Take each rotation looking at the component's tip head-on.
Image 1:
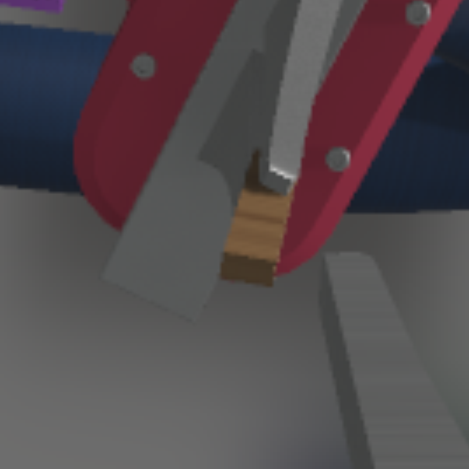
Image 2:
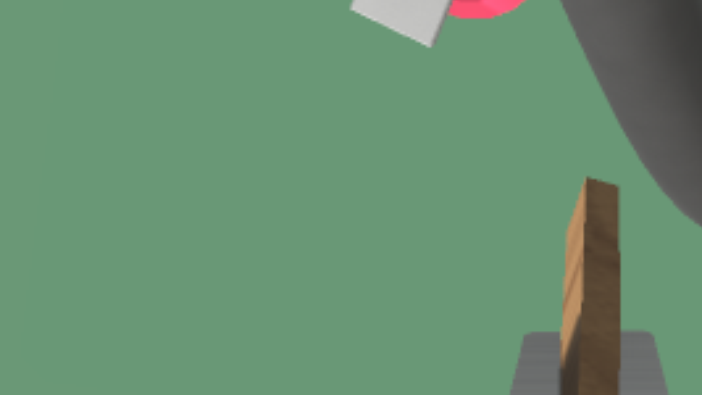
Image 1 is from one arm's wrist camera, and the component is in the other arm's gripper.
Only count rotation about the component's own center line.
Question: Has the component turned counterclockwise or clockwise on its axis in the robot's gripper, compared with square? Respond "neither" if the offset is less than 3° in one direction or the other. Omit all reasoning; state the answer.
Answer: Counterclockwise
